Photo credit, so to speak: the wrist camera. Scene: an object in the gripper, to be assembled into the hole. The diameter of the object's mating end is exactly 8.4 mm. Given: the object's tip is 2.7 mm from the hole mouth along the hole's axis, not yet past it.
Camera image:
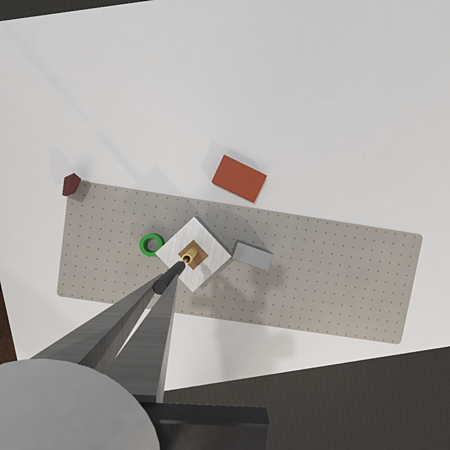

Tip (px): (186, 259)
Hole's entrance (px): (186, 259)
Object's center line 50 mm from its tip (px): (178, 267)
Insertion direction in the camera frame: [-0.02, -0.06, 1.00]
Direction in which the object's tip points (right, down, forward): [-0.02, -0.04, 1.00]
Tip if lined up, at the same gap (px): (186, 259)
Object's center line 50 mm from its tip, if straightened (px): (178, 269)
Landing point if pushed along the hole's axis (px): (186, 259)
